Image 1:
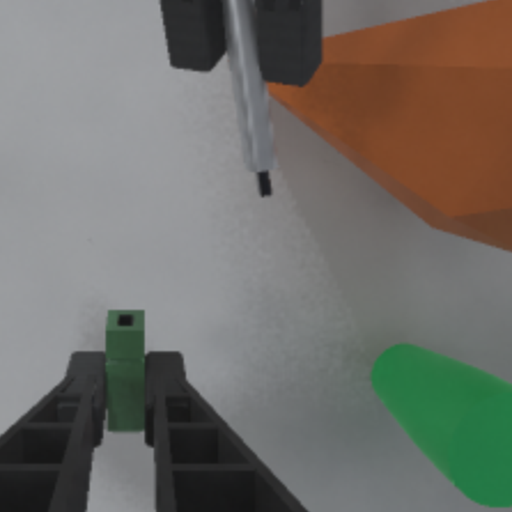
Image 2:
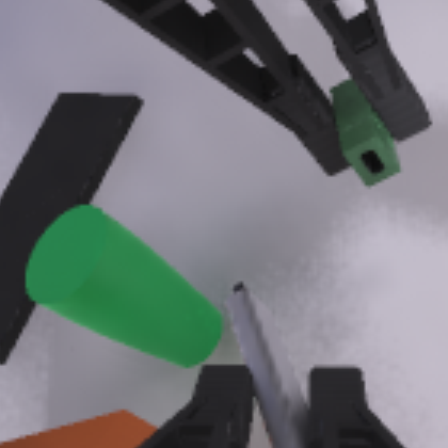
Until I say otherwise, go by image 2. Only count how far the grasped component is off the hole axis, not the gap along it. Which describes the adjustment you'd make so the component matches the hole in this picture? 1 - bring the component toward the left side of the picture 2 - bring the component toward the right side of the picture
2
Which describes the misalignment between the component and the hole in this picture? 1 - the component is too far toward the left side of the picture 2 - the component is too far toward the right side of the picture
1
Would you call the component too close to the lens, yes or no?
No
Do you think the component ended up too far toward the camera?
No
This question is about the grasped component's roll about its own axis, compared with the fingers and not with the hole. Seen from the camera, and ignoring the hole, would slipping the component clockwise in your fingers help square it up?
Yes
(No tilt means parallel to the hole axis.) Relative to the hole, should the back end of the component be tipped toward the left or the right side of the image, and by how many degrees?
Toward the left side, 11.2 degrees
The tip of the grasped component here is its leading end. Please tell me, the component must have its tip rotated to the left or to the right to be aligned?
To the right.
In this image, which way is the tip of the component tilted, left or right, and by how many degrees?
Left, 11.2 degrees
